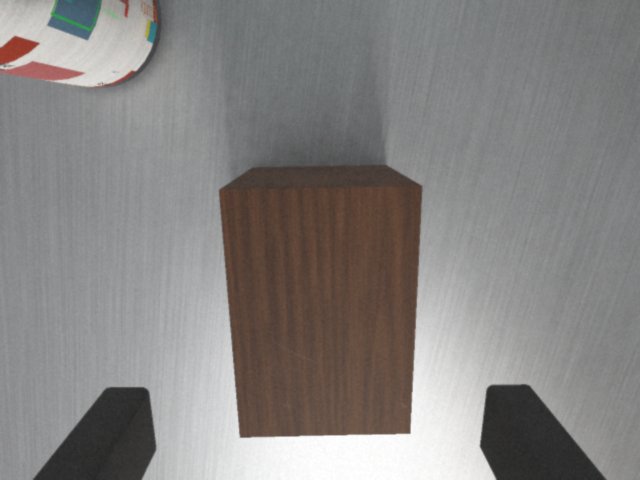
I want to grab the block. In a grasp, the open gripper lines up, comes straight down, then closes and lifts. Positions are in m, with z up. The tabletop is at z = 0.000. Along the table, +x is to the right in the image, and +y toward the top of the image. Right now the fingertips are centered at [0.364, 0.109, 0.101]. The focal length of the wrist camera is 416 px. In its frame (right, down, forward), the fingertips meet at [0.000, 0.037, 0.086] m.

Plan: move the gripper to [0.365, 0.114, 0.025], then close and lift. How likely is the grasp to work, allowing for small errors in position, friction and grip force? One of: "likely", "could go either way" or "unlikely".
likely

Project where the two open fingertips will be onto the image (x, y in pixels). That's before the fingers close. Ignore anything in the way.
[229, 271] and [408, 270]

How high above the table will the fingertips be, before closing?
0.025 m

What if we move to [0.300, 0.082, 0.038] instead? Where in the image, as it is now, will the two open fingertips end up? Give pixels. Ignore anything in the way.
[52, 366] and [237, 365]

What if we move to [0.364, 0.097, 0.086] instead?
[180, 419] and [455, 417]
